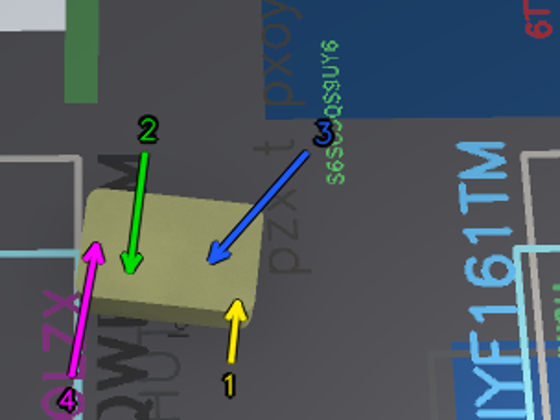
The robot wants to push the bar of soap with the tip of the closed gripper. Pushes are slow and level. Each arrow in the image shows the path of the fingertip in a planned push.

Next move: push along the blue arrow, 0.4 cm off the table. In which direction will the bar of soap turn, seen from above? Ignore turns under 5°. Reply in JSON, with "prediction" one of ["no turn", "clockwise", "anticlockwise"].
{"prediction": "clockwise"}
